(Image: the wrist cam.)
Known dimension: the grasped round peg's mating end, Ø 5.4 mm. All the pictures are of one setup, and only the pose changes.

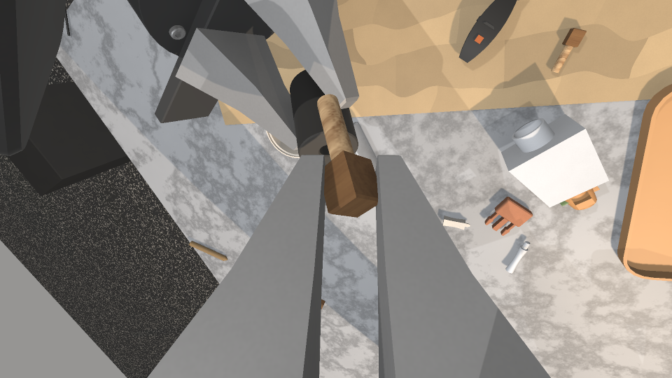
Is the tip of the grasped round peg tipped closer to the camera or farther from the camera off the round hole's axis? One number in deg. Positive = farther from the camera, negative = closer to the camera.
0
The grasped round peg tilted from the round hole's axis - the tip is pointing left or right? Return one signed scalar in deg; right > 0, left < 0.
-2
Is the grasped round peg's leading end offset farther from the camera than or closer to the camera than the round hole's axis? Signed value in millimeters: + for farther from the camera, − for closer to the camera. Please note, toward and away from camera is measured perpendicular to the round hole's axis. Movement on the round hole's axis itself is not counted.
-21.0
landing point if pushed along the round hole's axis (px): [327, 101]

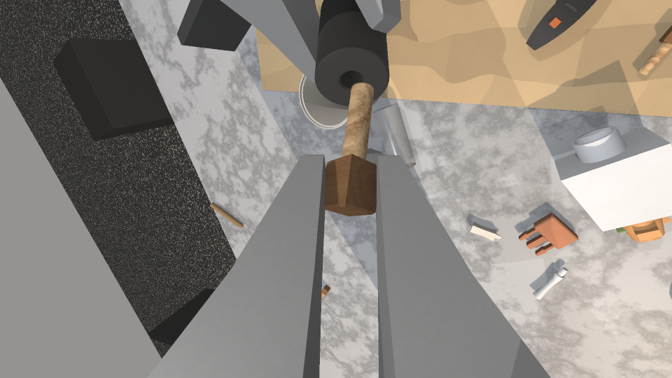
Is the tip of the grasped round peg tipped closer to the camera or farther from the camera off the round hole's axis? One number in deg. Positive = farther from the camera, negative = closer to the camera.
-12
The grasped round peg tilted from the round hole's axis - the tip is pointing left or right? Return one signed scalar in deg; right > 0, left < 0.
7
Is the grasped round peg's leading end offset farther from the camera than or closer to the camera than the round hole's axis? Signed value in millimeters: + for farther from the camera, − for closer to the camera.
-2.7
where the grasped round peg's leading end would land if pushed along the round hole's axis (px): [362, 72]

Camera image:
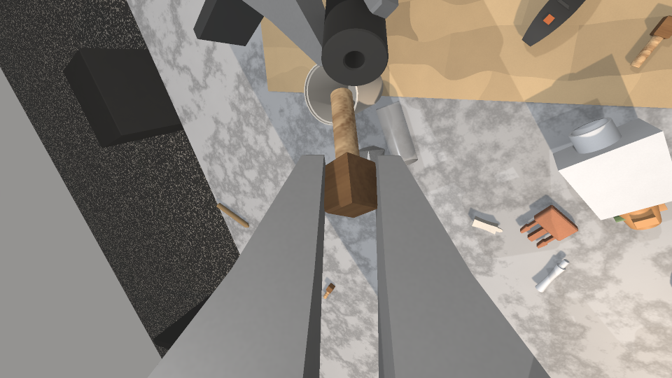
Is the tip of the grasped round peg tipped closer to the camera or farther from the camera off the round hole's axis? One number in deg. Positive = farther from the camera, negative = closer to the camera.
-7
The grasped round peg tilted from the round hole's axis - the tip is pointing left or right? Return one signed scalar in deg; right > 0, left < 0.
-6
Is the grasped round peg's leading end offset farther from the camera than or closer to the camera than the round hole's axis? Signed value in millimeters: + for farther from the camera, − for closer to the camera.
-3.7
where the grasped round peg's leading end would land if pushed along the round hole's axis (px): [342, 49]

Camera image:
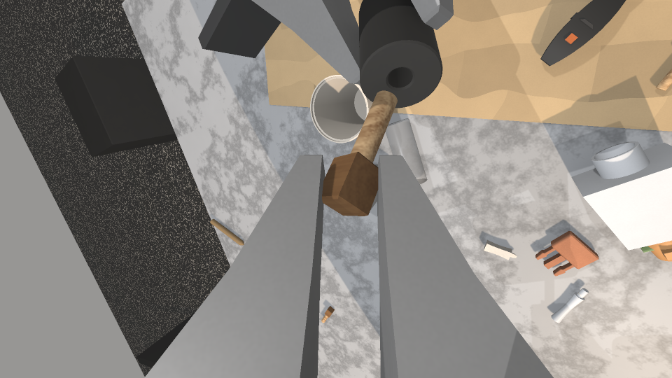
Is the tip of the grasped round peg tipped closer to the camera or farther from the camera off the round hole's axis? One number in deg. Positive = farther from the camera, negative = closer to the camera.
-5
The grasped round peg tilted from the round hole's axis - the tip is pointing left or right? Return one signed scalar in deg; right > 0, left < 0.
22
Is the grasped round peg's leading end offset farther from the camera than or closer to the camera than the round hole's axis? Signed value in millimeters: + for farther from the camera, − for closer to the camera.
3.1
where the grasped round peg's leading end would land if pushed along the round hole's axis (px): [386, 92]

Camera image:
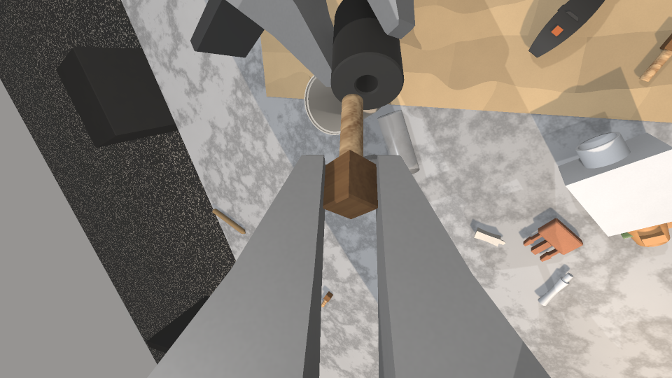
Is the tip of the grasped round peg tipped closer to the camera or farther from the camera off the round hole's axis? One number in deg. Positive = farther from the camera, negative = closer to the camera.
0
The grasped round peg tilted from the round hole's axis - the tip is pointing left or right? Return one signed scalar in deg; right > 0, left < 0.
1
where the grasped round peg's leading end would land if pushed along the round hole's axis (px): [352, 85]

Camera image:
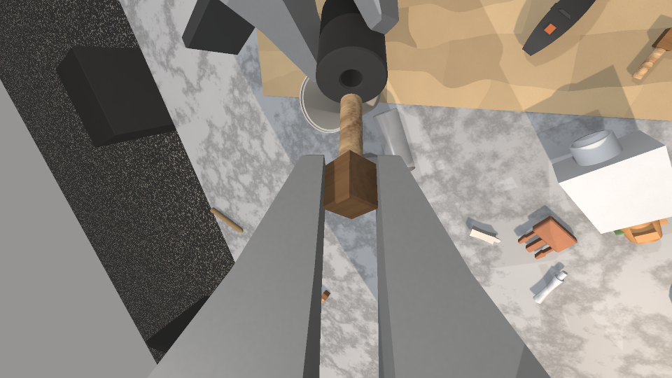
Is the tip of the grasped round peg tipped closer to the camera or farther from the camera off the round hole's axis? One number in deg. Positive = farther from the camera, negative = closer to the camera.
0
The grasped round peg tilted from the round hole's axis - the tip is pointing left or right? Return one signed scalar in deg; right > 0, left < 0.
0
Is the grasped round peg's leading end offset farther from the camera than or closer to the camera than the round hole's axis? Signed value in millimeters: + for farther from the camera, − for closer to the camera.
0.0
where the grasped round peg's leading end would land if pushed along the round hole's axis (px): [351, 79]

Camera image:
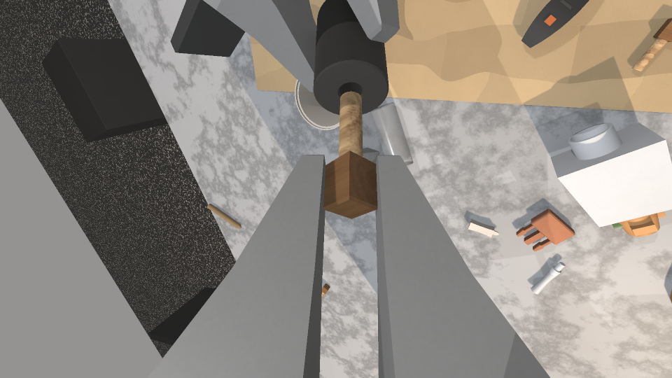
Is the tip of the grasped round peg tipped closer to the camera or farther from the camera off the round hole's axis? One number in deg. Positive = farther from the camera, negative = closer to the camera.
0
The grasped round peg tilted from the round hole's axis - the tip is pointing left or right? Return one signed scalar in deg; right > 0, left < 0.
1
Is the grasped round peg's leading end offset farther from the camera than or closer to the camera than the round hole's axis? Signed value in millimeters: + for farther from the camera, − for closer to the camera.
-0.1
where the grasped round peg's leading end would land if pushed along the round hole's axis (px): [350, 92]

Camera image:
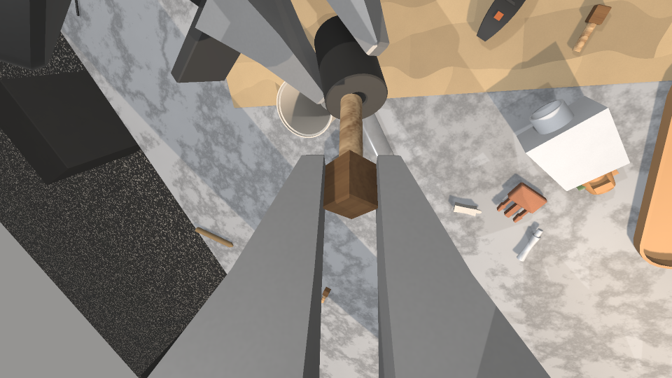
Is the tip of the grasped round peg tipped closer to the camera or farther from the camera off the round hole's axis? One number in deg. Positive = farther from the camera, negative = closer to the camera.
3
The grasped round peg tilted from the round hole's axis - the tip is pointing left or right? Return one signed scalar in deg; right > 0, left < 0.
10
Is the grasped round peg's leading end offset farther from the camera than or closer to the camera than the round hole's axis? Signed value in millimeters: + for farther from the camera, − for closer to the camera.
-10.9
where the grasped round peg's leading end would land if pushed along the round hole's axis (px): [344, 74]
